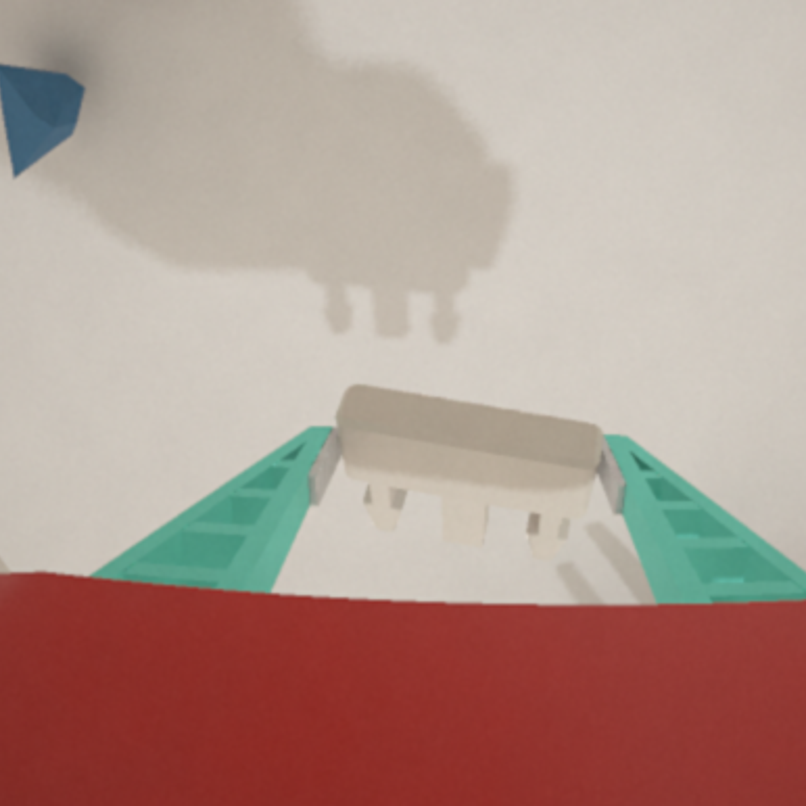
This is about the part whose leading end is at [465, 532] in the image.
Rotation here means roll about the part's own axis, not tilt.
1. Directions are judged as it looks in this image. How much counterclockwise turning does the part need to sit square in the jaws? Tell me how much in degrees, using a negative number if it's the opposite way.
10

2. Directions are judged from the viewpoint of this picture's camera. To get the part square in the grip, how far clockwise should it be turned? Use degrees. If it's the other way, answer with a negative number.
-10

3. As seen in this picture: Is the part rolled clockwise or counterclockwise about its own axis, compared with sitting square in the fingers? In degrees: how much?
Clockwise, 10 deg
